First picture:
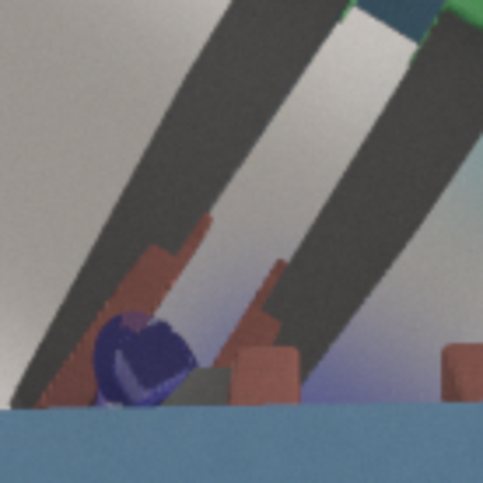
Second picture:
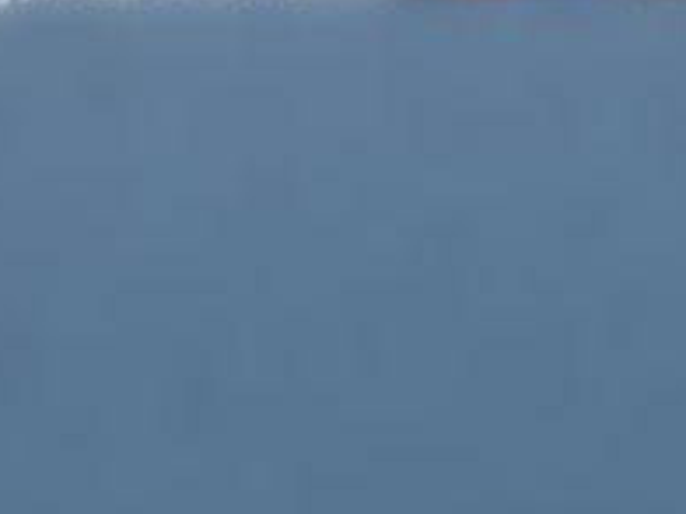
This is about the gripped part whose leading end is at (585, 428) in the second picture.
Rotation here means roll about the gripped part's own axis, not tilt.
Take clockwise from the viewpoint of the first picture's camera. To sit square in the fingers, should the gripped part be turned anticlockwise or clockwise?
Anticlockwise
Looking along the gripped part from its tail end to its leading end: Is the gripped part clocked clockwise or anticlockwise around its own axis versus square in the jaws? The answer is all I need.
Anticlockwise
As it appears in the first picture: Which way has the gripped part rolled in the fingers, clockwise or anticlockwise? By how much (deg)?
Clockwise, 28 degrees
